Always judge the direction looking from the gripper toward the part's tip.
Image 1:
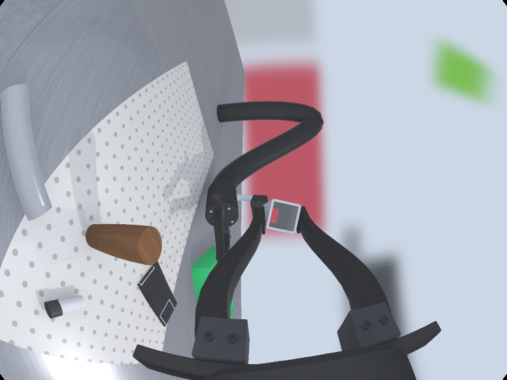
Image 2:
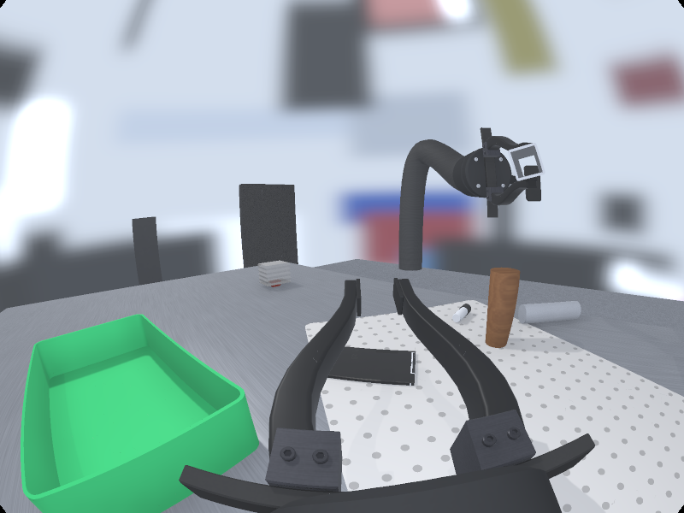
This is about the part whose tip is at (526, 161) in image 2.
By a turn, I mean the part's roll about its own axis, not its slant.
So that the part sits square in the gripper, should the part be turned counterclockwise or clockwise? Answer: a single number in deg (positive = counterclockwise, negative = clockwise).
13
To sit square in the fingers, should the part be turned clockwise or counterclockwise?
Counterclockwise
